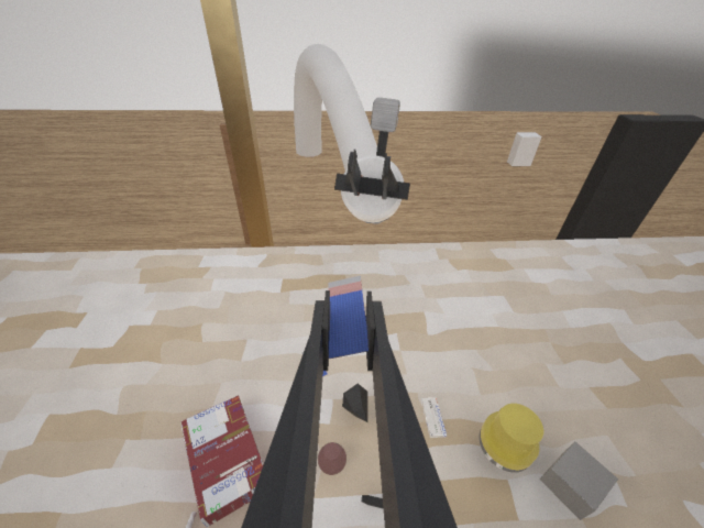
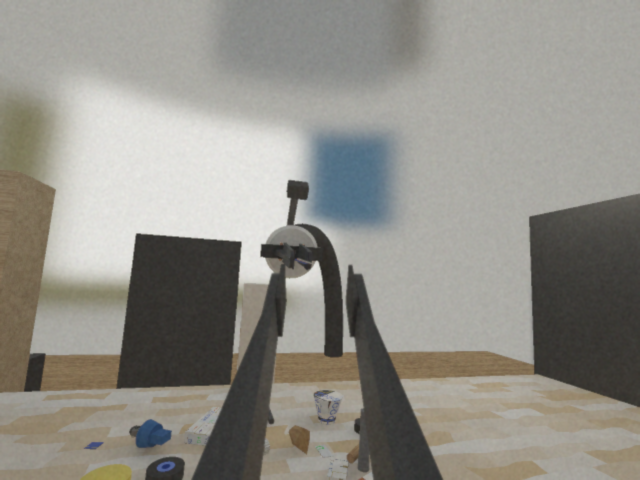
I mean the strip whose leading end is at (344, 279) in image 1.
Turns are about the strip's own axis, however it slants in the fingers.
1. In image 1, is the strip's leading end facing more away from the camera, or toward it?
Away
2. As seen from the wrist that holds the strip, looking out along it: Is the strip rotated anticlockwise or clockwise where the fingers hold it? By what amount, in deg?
14.7° anticlockwise
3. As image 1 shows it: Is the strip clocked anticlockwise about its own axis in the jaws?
Yes
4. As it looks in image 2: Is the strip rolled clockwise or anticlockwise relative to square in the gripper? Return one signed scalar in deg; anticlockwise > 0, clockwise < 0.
-14.7
